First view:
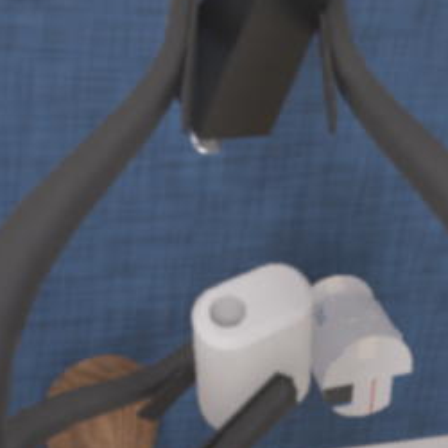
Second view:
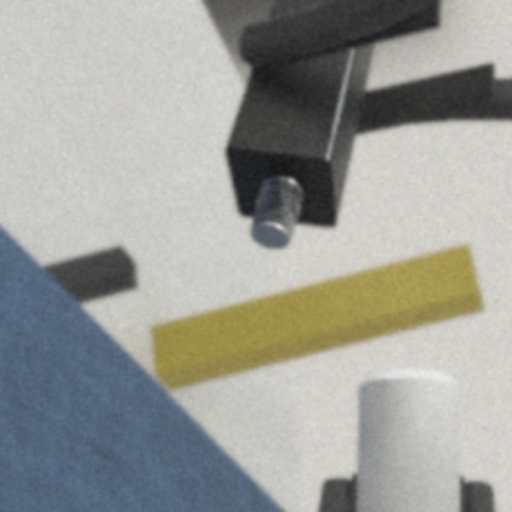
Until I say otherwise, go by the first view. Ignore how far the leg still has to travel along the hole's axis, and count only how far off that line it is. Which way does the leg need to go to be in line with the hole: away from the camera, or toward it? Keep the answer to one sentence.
It needs to go toward the camera.
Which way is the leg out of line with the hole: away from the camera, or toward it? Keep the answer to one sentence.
It is out of line away from the camera.
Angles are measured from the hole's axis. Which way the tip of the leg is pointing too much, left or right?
It points too much to the left.
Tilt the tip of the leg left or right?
Right
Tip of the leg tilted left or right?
Left
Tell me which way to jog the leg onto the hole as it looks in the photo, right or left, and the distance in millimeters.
Right, 3.1 millimeters
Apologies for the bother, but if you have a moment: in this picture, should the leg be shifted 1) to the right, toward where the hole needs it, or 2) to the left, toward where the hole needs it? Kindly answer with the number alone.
1
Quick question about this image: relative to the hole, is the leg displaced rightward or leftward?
It's displaced leftward.
